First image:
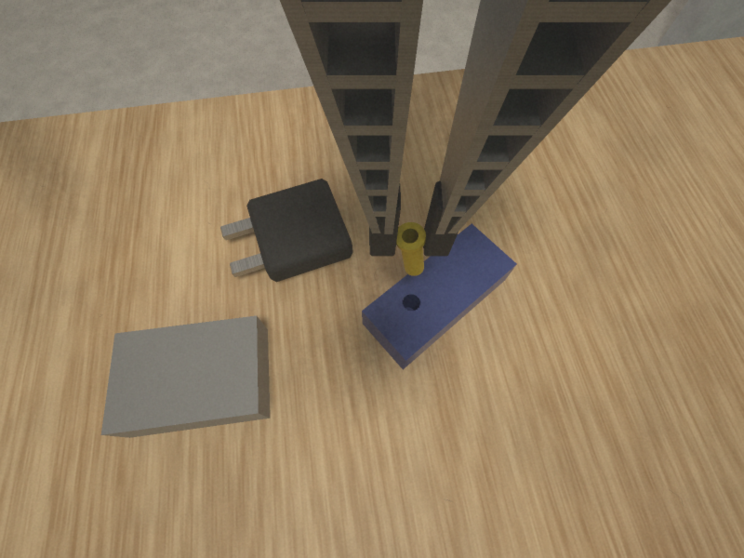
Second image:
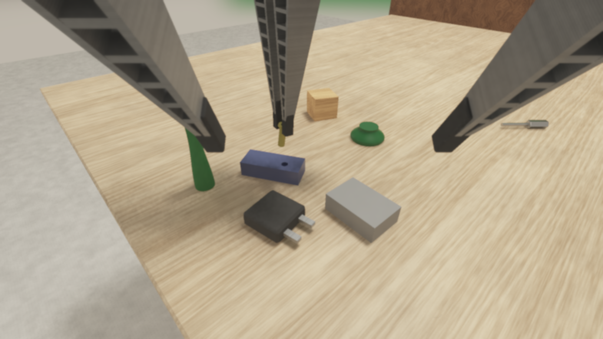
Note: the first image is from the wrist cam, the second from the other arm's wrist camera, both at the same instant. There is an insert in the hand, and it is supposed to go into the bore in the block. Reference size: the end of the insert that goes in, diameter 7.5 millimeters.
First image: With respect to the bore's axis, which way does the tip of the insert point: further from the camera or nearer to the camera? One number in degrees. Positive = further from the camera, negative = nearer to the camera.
5.1

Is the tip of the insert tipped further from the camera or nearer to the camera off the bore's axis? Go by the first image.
further

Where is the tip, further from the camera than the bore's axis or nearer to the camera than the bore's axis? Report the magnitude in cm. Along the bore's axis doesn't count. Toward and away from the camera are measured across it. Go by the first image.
further, 0.35 cm

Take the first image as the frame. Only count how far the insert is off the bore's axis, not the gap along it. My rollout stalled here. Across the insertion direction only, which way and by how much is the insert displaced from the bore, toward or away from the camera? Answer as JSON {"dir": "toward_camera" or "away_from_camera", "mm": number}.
{"dir": "away_from_camera", "mm": 3.5}

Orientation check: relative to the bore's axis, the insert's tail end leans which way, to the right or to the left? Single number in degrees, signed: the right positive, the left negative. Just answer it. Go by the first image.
-7.6

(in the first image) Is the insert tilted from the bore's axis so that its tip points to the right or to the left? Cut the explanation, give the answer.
right
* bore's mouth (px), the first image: (411, 302)
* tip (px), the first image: (414, 266)
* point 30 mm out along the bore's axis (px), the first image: (418, 273)
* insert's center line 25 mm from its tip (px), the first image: (410, 237)
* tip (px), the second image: (281, 144)
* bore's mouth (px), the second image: (284, 164)
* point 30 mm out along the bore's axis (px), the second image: (283, 141)
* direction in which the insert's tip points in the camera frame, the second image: [-0.13, 0.73, 0.67]
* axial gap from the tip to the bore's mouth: 2.72 cm
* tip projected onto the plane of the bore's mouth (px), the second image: (282, 165)
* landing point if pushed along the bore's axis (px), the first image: (408, 293)
